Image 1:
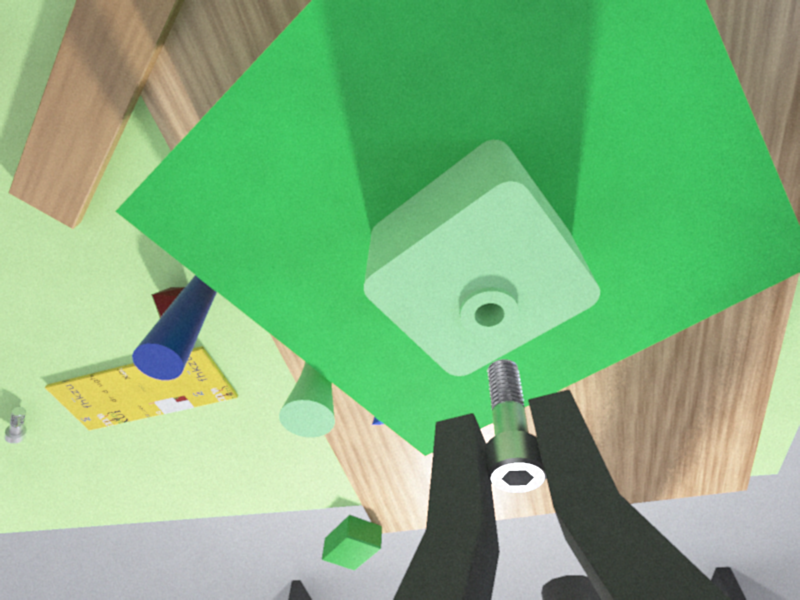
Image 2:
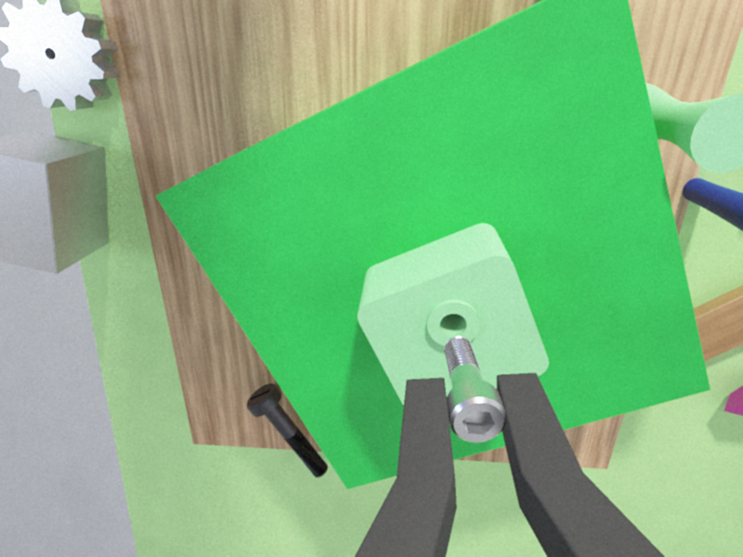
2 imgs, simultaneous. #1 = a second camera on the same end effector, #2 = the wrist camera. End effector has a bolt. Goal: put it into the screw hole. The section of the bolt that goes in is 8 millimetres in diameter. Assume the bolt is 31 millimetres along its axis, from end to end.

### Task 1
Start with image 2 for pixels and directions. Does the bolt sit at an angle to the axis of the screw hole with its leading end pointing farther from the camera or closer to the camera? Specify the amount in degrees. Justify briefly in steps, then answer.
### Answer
If it were straight, the bolt would be seen about 34° from end-on
It's seen about 32° from end-on
Its back end leans 34 - 32 = 2° closer to the camera, so its leading end points farther from the camera
Final answer: Farther, 2 degrees
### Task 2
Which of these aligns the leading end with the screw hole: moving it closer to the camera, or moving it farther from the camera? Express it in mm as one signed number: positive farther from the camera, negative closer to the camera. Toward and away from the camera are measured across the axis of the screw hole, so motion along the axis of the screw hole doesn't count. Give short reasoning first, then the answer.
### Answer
Image 2: leading end at [457, 347], screw hole at [453, 325]
Image 1: leading end at [502, 368], screw hole at [489, 315]
Let g be the gap along the axis, d the offset away from image 2's camera, and s the offset to the right in image 2
s ≈ 0.2 mm
In image 2 it looks 6.4 mm out along the axis: 0.52 g + 0.86 d = 6.4
In image 1 it looks 14.2 mm out along the axis: 0.62 g - 0.76 d + 0.17 s = 14.2
Solving: g = 18.4 mm, d = -3.7 mm
Final answer: 3.7
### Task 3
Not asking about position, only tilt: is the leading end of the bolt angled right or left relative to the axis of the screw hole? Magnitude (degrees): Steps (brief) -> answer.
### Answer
Leading end at [457, 347]
30 mm back along its center line: [477, 419]
If it were straight, that would be at [470, 423]
The difference has a component of 7.6 px right
At about 4.6 px/mm, that's 7.6 / 4.6 = 1.7 mm
Its back end leans asin(1.7 / 30) = 3° that way, so its leading end points left
Final answer: Left, 3 degrees
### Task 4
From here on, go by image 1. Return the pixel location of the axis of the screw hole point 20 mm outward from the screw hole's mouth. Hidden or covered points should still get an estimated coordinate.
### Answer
[499, 363]
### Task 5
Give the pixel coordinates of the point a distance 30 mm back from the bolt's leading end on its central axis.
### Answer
[517, 473]
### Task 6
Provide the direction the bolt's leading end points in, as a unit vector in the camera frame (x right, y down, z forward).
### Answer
[0.06, -0.63, 0.78]
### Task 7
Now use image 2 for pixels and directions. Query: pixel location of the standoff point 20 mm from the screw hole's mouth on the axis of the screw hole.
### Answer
[459, 362]
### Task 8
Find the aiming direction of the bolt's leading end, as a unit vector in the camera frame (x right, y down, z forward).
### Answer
[0.02, -0.39, 0.92]
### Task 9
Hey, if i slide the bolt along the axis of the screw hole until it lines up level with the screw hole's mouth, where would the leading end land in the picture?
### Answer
[452, 315]
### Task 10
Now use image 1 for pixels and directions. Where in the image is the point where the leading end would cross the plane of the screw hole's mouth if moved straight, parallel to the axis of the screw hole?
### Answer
[493, 324]
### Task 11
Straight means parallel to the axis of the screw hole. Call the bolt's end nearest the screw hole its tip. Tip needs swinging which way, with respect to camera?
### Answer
Away from the camera.
